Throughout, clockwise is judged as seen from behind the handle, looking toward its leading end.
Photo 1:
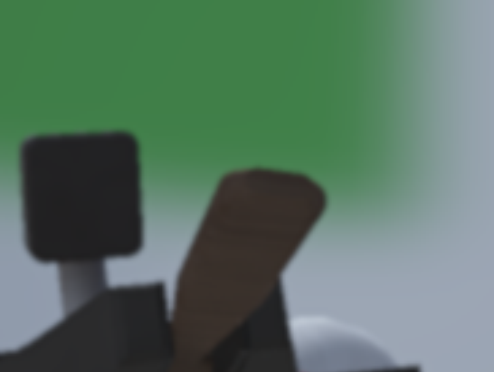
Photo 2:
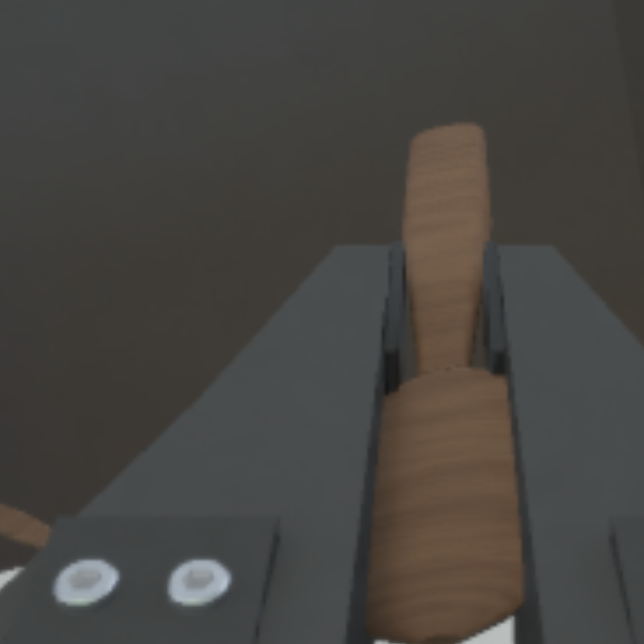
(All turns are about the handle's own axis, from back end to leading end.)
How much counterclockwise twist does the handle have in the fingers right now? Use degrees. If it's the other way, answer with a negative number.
12.1
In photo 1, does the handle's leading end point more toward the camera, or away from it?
Toward
